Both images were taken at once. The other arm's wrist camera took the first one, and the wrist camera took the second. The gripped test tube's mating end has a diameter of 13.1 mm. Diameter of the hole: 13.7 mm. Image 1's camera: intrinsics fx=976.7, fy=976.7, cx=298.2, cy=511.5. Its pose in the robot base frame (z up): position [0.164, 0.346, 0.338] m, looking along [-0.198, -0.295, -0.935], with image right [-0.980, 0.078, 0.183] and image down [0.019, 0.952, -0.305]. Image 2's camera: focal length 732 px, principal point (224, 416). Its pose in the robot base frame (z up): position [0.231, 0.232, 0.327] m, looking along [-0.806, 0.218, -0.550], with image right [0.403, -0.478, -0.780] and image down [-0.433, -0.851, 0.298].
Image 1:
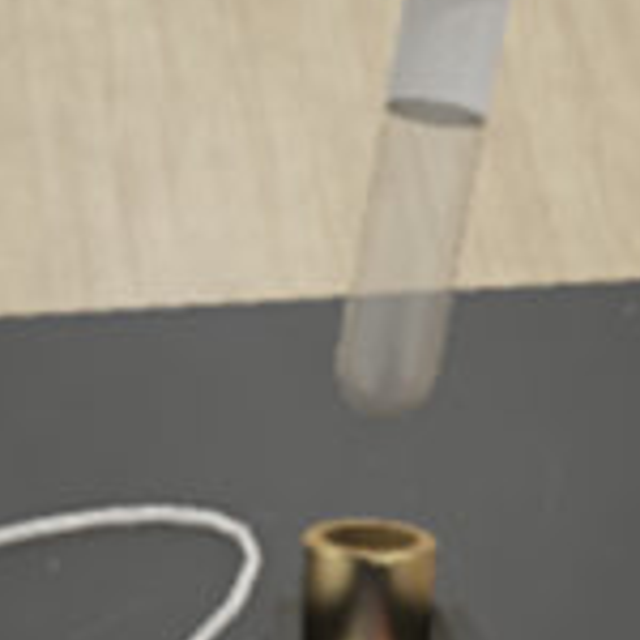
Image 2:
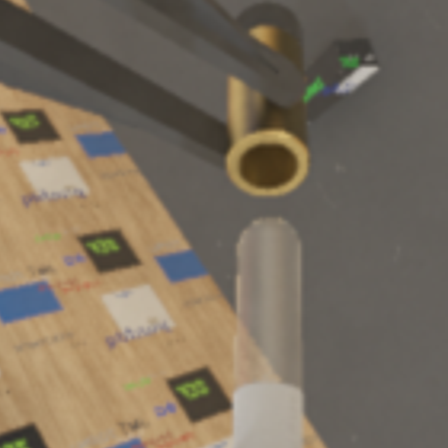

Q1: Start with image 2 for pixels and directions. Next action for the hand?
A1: Swing the gripped test tube's tail end 9° to the near side, pivoting on its tip. Then push it straight in.
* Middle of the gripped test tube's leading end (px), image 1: (377, 416)
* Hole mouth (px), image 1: (370, 537)
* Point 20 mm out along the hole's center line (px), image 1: (377, 392)
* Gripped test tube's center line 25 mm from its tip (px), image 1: (413, 225)
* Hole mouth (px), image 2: (268, 166)
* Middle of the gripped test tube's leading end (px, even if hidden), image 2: (269, 223)
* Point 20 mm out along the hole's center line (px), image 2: (269, 234)
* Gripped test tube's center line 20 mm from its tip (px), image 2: (268, 308)
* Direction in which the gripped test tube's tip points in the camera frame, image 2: [0.03, -0.94, 0.33]
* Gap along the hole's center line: 16.8 mm
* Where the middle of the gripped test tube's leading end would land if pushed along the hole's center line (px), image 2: (268, 167)
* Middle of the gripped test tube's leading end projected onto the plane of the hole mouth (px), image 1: (370, 537)

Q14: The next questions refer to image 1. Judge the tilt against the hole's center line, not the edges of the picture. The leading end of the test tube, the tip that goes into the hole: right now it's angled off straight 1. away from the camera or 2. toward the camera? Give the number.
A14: 2
